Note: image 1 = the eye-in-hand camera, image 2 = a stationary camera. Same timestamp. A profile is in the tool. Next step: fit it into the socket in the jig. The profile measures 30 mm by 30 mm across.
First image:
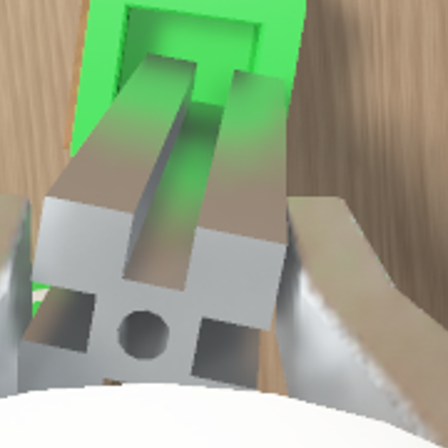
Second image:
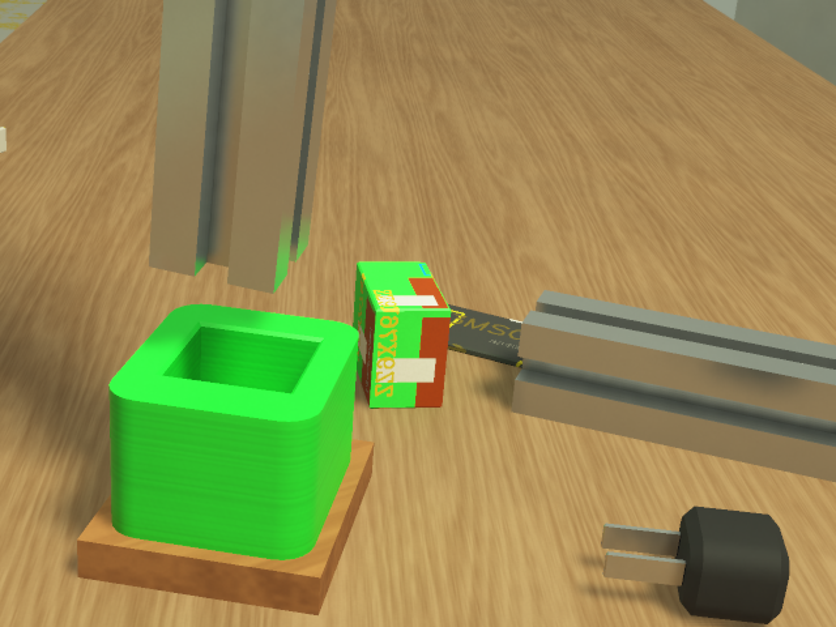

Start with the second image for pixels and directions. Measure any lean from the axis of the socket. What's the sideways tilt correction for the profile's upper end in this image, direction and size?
Left, 3.4°

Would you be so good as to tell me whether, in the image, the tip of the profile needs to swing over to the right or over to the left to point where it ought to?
It needs to swing 3.4° over to the right.

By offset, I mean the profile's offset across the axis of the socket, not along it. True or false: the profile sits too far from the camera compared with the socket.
True

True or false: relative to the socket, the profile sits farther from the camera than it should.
True

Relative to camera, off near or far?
Far

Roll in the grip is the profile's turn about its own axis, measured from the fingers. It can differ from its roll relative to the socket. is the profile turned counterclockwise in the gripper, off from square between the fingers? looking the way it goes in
no

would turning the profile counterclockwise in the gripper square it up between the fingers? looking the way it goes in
yes

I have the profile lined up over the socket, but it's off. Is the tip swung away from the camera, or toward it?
Away from the camera.

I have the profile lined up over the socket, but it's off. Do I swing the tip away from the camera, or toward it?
Toward the camera.

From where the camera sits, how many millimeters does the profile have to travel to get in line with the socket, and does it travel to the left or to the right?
4 mm, to the right

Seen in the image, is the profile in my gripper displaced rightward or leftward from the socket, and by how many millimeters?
Leftward, 4 mm

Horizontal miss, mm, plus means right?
-4 mm
